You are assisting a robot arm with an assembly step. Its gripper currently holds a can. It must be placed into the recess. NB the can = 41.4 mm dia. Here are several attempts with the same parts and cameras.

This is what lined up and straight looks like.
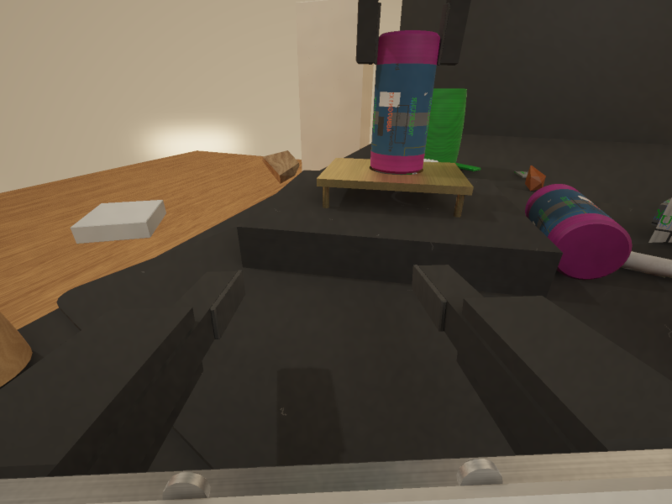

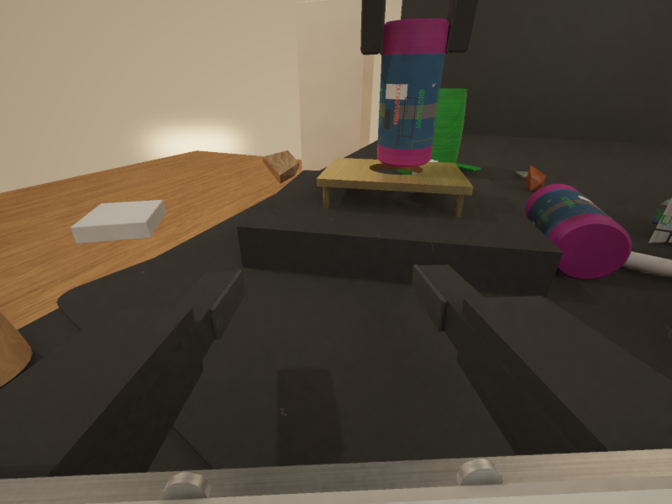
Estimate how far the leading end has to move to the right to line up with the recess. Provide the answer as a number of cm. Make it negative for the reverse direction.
-0.50
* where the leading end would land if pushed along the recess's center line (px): [402, 168]

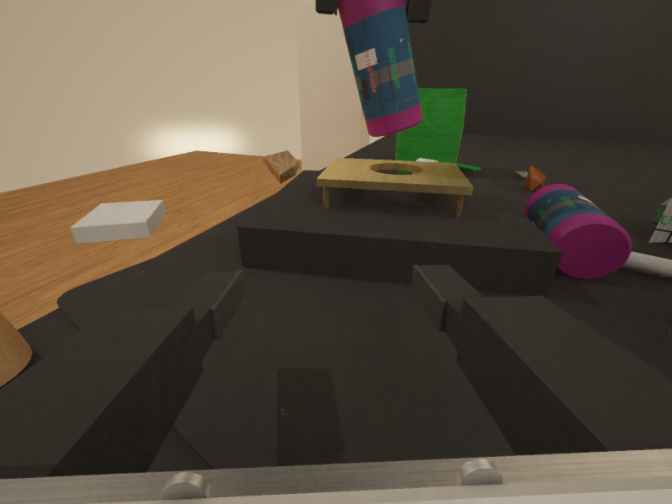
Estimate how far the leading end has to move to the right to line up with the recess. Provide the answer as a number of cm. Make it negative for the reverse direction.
0.32
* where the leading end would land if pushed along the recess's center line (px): [392, 167]
